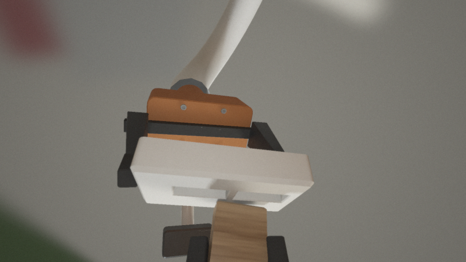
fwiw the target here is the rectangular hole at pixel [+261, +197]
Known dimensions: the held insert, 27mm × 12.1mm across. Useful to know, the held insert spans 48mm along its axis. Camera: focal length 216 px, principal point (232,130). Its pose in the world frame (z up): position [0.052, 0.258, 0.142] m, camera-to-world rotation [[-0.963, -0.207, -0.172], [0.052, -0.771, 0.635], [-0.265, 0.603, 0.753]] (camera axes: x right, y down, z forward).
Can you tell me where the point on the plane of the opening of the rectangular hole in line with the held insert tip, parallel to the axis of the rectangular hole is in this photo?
(239,202)
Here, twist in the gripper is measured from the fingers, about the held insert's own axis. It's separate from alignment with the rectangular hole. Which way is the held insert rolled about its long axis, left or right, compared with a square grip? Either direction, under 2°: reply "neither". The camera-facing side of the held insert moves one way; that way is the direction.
Right
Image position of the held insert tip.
(239,206)
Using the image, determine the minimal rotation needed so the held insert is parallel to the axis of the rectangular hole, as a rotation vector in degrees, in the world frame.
[-2, 0, -4]
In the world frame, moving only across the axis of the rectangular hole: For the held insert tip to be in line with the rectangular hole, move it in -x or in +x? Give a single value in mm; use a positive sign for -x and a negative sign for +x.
8.3
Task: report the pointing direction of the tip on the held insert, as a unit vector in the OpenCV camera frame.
[0.07, -0.79, 0.61]
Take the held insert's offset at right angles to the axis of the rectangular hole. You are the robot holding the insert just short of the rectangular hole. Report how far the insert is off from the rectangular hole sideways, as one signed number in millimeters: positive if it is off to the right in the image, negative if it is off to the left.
-11.7 mm
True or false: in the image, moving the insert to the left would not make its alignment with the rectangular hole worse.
False
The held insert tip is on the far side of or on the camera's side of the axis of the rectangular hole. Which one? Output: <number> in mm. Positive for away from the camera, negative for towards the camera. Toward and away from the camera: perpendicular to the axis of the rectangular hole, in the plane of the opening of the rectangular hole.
8.1
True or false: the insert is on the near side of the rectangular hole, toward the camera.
False
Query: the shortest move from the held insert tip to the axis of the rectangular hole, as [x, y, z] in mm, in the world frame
[-8.3, -0.2, -11.6]
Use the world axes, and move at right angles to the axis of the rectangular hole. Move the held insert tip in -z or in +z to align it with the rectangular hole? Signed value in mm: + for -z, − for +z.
11.6
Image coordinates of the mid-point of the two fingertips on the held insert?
(237,241)
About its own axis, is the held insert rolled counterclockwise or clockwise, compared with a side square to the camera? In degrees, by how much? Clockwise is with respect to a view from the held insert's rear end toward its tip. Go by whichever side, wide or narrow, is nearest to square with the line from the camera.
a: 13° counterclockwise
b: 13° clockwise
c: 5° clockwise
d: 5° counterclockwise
b
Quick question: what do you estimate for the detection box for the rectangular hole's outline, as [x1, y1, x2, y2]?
[233, 191, 290, 202]
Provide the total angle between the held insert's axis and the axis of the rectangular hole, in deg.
5
